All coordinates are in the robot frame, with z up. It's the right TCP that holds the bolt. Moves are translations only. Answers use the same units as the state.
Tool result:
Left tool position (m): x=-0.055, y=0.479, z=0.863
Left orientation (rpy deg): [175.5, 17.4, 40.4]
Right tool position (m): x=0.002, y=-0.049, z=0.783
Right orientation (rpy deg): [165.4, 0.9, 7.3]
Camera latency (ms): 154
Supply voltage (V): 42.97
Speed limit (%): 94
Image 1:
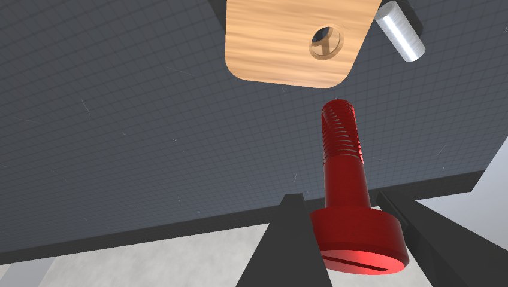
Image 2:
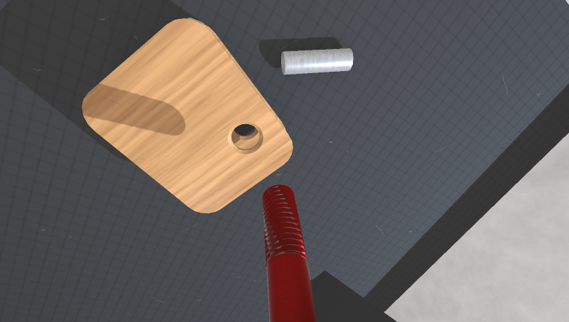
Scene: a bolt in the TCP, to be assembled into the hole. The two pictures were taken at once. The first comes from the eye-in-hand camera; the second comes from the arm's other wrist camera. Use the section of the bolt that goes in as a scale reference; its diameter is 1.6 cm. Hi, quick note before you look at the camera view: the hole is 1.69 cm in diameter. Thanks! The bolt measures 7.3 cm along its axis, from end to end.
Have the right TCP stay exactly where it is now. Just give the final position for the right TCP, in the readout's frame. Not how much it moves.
x=0.002, y=-0.049, z=0.783
